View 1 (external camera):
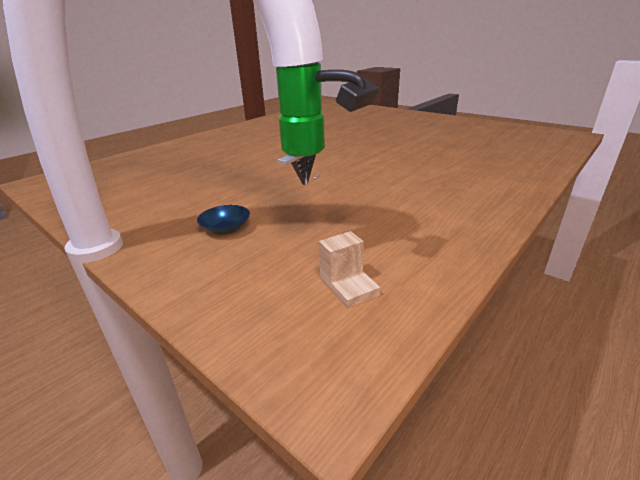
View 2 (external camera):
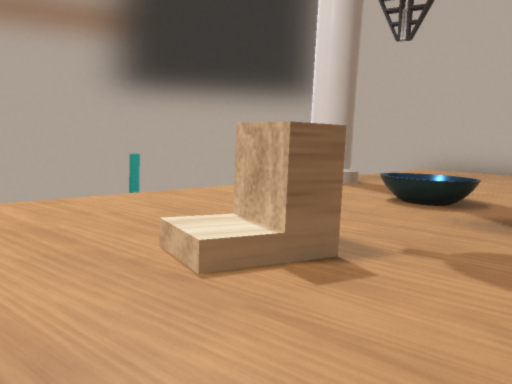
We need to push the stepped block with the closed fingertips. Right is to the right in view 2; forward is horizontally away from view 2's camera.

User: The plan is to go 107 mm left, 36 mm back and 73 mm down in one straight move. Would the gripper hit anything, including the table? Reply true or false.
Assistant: true
